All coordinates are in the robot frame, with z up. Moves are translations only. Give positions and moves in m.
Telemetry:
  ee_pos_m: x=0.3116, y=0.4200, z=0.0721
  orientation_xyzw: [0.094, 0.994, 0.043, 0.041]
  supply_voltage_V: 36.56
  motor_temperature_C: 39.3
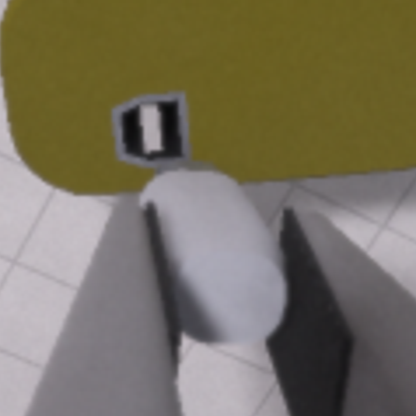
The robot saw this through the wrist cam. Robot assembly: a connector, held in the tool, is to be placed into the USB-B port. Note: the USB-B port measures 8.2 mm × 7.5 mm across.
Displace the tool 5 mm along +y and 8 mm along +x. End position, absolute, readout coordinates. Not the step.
x=0.3196, y=0.4250, z=0.0721
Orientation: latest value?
[0.094, 0.994, 0.043, 0.041]
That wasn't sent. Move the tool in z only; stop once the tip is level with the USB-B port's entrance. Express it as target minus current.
x=0.0000, y=0.0000, z=-0.0047
